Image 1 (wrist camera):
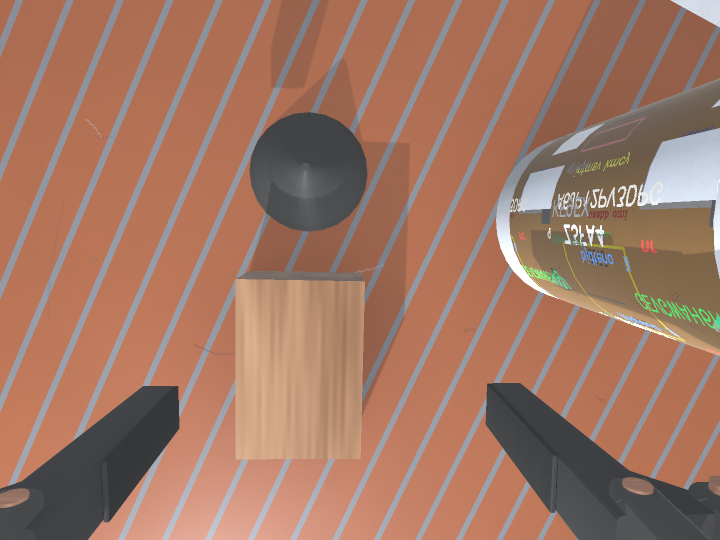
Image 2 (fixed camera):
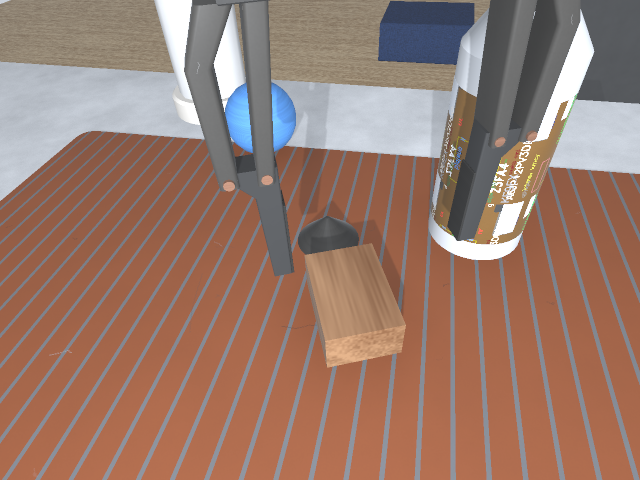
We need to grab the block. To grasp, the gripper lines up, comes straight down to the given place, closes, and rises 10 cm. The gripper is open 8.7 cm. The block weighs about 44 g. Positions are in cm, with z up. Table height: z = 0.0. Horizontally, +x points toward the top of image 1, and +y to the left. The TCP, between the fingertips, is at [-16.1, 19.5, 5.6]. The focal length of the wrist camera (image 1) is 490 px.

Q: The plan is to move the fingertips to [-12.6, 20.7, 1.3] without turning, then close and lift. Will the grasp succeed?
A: Yes
